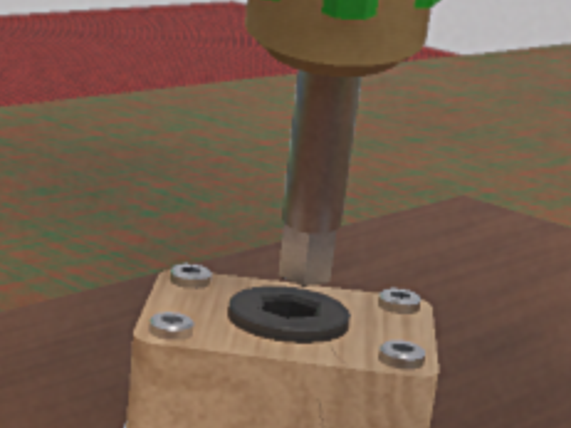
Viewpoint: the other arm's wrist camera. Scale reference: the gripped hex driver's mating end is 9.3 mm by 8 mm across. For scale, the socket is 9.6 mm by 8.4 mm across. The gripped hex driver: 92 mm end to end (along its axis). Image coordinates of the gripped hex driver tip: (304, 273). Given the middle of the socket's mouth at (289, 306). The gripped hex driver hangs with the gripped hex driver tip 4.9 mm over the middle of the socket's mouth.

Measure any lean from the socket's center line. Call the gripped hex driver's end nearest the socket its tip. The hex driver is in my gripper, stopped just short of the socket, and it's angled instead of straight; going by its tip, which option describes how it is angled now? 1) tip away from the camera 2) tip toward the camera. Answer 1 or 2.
1
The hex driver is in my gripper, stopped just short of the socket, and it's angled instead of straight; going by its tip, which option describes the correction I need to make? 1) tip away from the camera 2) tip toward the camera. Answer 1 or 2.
2
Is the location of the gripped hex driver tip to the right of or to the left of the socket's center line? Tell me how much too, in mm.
Right, 2 mm
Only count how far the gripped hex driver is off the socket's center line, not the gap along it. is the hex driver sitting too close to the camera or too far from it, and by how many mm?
too far from the camera, 2 mm
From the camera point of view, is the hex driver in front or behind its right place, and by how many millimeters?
Behind, 2 mm
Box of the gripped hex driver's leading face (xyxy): [282, 260, 327, 286]
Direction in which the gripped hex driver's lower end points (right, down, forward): [-0.04, 0.82, 0.57]
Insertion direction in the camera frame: [-0.07, 0.93, 0.36]
